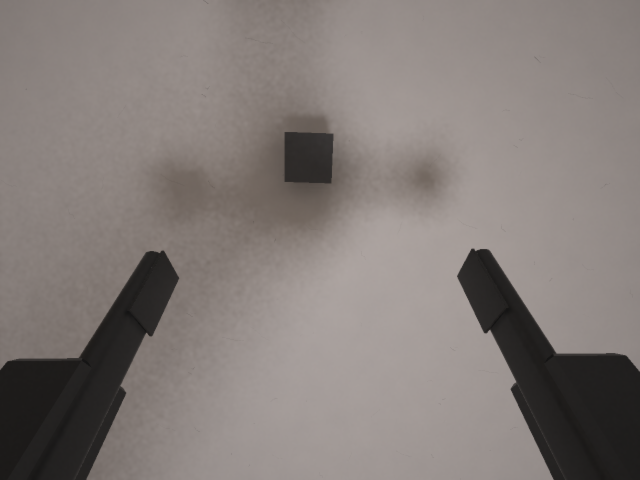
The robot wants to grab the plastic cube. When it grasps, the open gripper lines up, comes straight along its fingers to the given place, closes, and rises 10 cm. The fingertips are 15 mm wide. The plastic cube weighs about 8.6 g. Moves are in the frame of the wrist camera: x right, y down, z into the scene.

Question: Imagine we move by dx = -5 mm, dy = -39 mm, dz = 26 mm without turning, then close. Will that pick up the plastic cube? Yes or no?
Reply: Yes
